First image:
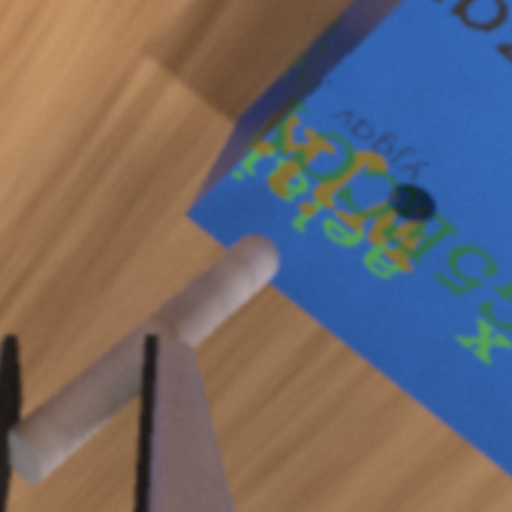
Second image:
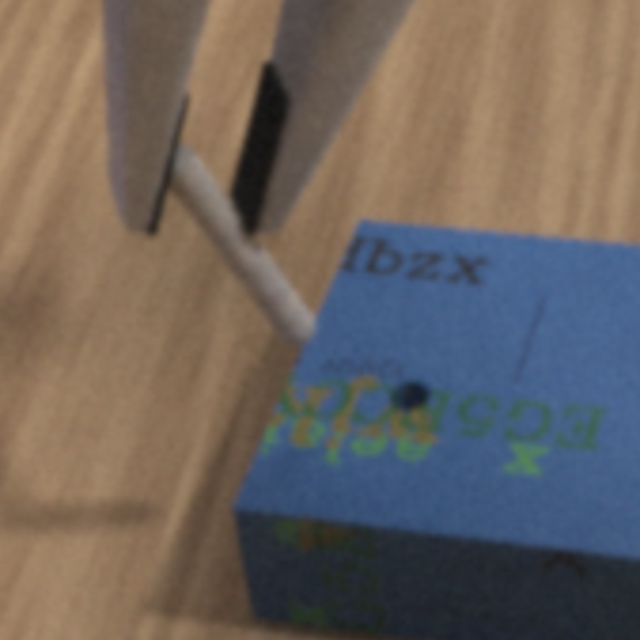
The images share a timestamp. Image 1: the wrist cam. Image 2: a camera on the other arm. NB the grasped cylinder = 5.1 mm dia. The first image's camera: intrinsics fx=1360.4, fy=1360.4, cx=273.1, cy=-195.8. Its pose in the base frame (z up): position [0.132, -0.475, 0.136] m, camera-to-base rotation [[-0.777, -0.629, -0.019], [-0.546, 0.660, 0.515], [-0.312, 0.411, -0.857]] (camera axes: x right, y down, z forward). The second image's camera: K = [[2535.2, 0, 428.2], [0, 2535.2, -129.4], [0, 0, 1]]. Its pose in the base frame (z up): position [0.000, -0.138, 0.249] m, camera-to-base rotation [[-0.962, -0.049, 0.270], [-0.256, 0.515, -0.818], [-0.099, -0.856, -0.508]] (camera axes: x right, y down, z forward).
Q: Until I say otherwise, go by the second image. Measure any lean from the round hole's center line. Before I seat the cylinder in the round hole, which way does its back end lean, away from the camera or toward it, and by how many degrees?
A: Toward the camera, by 2 degrees.
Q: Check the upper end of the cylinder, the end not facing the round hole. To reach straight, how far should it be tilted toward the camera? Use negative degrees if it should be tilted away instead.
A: -2°
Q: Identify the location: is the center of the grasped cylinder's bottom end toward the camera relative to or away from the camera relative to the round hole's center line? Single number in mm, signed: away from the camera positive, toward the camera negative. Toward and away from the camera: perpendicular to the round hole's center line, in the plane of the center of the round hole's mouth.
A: -1
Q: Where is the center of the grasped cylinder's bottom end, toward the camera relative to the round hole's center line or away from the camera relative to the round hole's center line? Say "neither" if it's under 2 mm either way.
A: neither
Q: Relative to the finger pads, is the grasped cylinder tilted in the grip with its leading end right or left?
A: right
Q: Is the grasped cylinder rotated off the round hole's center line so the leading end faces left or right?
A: right
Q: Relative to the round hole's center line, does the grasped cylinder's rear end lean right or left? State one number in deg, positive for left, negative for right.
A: 21
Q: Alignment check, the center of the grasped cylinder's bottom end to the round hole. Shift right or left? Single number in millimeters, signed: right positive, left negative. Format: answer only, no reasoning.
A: 12
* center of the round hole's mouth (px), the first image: (410, 204)
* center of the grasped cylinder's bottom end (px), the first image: (270, 246)
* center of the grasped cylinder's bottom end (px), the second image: (304, 339)
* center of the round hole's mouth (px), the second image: (408, 395)
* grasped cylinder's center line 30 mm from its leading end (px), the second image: (192, 184)
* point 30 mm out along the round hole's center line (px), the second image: (384, 216)
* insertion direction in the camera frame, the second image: [0.10, 0.86, 0.51]
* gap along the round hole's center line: 13 mm
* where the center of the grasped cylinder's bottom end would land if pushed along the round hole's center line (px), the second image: (316, 414)
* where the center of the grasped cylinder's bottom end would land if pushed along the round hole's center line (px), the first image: (306, 167)
